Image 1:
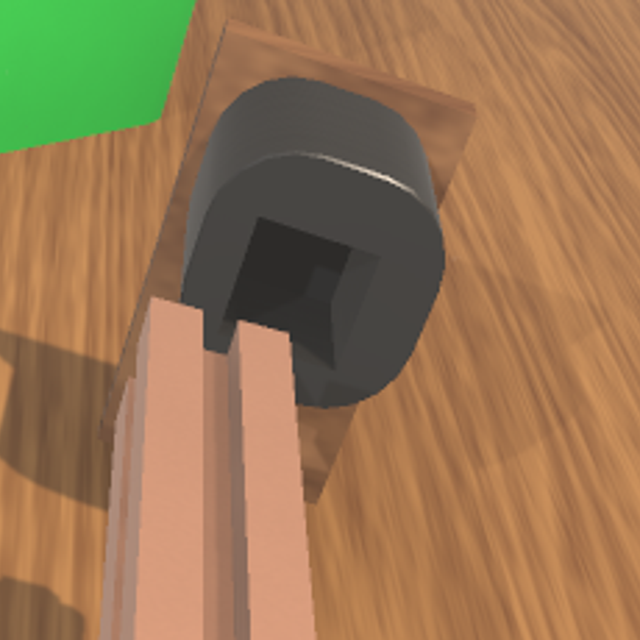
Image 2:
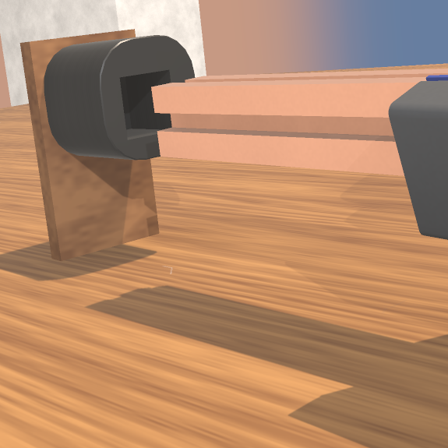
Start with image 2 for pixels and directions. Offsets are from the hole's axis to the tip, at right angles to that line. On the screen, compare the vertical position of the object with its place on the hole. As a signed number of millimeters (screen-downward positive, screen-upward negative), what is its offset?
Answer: +3 mm
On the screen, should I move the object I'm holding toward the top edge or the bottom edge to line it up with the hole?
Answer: top
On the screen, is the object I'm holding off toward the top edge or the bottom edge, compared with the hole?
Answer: bottom
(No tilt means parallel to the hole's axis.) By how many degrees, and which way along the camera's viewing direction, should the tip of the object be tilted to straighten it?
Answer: 2.0° away from the camera
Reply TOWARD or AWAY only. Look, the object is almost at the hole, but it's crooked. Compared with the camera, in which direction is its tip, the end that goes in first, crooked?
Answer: TOWARD
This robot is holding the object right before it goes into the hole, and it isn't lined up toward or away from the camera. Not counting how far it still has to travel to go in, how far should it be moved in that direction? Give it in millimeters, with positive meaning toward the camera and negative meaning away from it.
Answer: -11 mm
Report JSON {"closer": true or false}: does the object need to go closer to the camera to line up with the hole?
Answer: {"closer": false}
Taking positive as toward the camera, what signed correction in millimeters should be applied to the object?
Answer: -11 mm
